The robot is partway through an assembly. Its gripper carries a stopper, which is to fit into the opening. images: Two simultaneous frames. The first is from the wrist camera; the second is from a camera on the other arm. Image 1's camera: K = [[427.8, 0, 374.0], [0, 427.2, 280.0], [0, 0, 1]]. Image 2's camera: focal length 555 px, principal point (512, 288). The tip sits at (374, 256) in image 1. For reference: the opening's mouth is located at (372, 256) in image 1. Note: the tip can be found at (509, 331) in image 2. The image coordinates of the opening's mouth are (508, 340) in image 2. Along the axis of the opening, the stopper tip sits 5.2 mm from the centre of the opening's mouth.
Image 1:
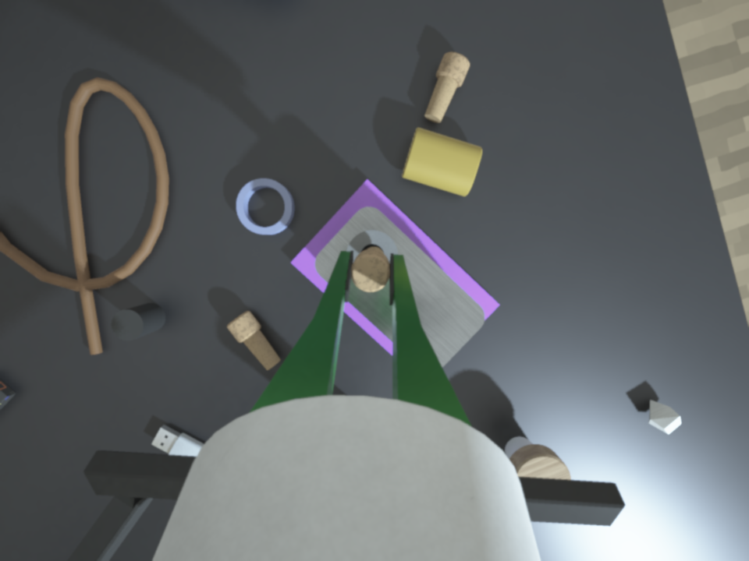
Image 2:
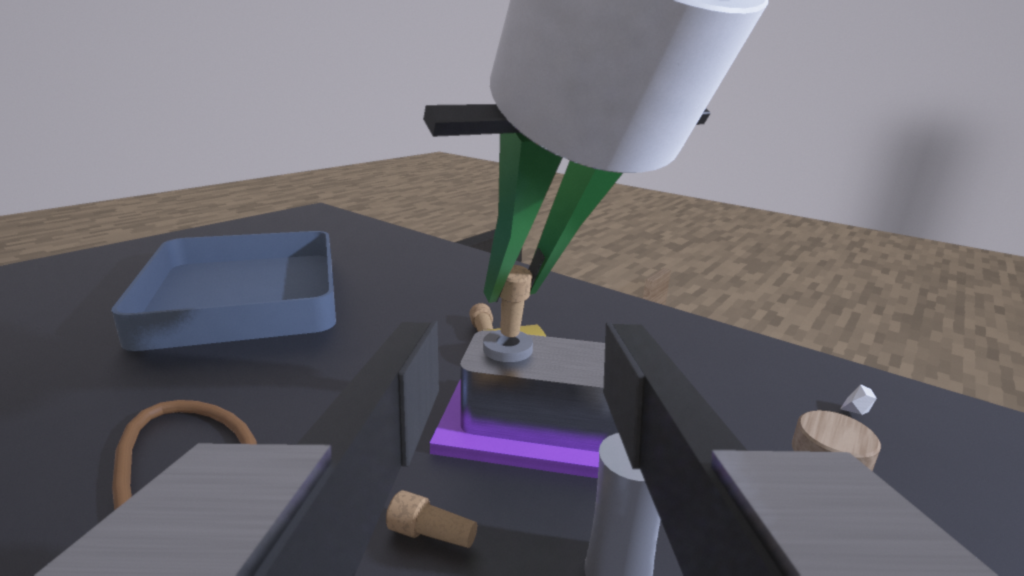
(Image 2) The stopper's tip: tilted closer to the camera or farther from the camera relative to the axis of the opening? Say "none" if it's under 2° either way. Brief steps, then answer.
Tip at (509, 331)
30 mm back along its center line: (514, 280)
If it were straight, that would be at (512, 275)
The difference has a component of 3.8 px closer to the camera
At about 0.78 px/mm, that's 3.8 / 0.78 = 4.9 mm
Its rear end leans asin(4.9 / 30) = 9° that way, so its tip points farther from the camera
=> farther

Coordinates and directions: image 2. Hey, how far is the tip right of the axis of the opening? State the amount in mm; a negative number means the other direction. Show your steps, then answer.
Tip at (509, 331), opening at (508, 340)
Gap along the axis ≈ 5.2 mm
Pushed straight in, it lands at (509, 340)
Its miss has a component of 1.5 px right
Scale that way ≈ 1.98 px/mm
Offset = 1.5 / 1.98 = 0.8 mm
=> +0.8

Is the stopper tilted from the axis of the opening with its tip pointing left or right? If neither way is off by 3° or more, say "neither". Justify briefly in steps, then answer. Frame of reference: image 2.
Tip at (509, 331)
30 mm back along its center line: (514, 280)
If it were straight, that would be at (512, 275)
The difference has a component of 2.6 px right
At about 2.09 px/mm, that's 2.6 / 2.09 = 1.2 mm
Its rear end leans asin(1.2 / 30) = 2° that way, so its tip points left
=> neither
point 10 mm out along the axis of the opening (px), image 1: (372, 257)
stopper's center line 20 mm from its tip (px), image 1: (371, 265)
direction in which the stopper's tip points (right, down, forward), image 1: [0.05, -0.24, 0.97]
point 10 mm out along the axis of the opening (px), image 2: (508, 323)
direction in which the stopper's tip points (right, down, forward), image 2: [-0.08, 0.84, 0.53]
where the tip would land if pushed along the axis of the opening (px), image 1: (373, 256)
